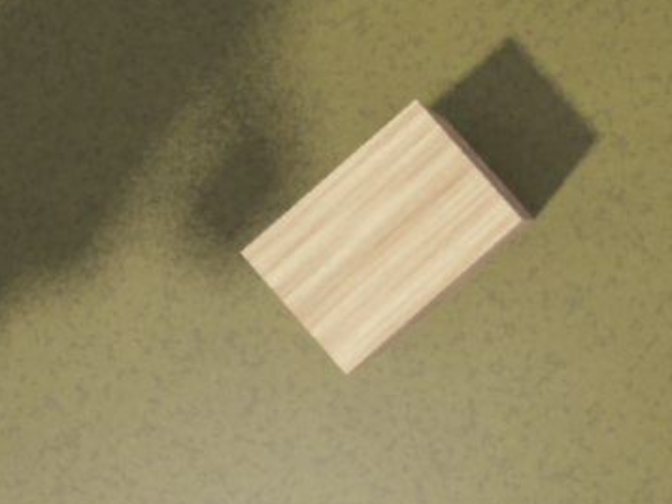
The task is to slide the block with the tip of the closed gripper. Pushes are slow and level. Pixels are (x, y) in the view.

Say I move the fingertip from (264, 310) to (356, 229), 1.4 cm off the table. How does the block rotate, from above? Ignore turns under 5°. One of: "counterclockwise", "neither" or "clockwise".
clockwise
